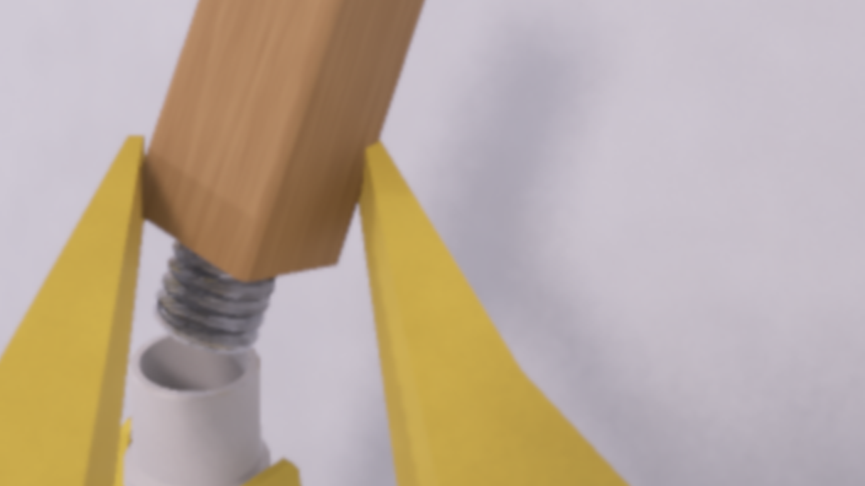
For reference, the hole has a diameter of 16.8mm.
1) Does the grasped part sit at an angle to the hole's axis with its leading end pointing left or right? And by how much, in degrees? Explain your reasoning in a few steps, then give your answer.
Leading end at [203, 327]
30 mm back along its center line: [268, 134]
If it were straight, that would be at [198, 131]
The difference has a component of 70.3 px right
At about 7.4 px/mm, that's 70.3 / 7.4 = 9.5 mm
Its rear end leans asin(9.5 / 30) = 18° that way, so its leading end points left
So: left, 18°

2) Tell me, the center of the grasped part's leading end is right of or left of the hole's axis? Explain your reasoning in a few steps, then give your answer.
Leading end at [203, 327], hole at [194, 360]
Gap along the axis ≈ 9.9 mm
Pushed straight in, it lands at [204, 386]
Its miss has a component of 9.5 px right
Scale that way ≈ 6.78 px/mm
Offset = 9.5 / 6.78 = 1.4 mm
So: right

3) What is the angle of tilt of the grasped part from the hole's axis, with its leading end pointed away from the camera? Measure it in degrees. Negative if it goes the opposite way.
-5

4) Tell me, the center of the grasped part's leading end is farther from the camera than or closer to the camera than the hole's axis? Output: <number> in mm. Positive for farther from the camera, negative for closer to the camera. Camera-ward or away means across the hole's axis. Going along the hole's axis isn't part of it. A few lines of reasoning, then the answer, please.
Leading end at [203, 327], hole at [194, 360]
Gap along the axis ≈ 9.9 mm
Pushed straight in, it lands at [204, 386]
Its miss has a component of 26.0 px closer to the camera
Scale that way ≈ 3.69 px/mm
Offset = 26.0 / 3.69 = 7.0 mm
So: -7.0
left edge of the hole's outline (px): [138, 362]
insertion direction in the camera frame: [0.01, 0.93, 0.37]
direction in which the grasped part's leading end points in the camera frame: [-0.30, 0.92, 0.26]
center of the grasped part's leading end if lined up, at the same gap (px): [192, 303]
